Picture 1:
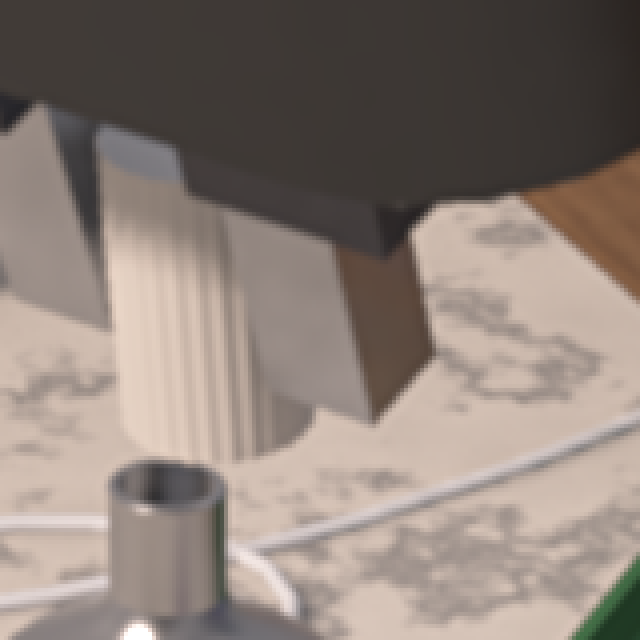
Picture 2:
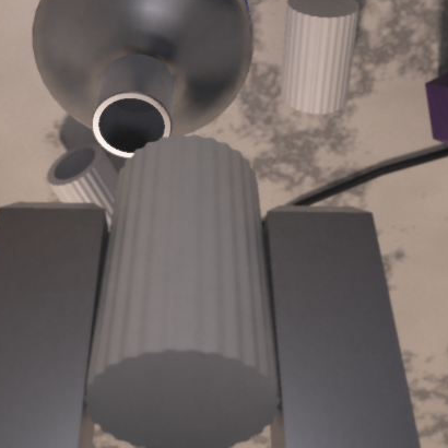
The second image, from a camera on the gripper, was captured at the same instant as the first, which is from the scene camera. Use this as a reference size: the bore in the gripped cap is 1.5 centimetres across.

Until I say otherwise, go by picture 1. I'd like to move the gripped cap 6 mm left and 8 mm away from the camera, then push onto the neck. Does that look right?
Not yet. Swing the gripped cap's tail end 4° right and 4° away from the camera, pivoting on its leading end. Then make that move, and guide it straight on.
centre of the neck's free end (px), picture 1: x=167, y=483
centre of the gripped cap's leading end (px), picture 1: x=219, y=414
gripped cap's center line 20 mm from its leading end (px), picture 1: x=206, y=238
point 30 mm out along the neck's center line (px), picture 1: x=165, y=219
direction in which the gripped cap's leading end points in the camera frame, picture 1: [0.00, 0.75, 0.66]
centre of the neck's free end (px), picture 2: x=131, y=126
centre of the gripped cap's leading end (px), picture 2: x=187, y=188
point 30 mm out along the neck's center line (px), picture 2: x=109, y=271
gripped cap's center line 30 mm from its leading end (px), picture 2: x=182, y=395
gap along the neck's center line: 12 mm
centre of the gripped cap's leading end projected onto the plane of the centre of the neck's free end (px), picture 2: x=187, y=139
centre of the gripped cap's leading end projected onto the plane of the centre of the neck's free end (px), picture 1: x=219, y=517
